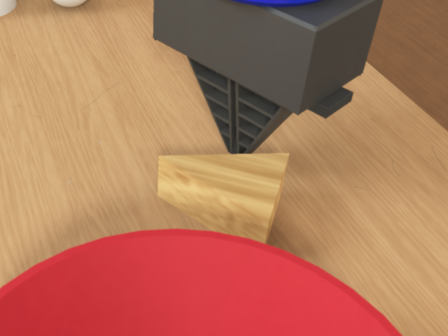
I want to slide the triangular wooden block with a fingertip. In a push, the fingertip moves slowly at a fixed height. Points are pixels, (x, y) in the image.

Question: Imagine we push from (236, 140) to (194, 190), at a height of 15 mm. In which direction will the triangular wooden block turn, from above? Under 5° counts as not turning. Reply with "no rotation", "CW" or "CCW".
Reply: CCW
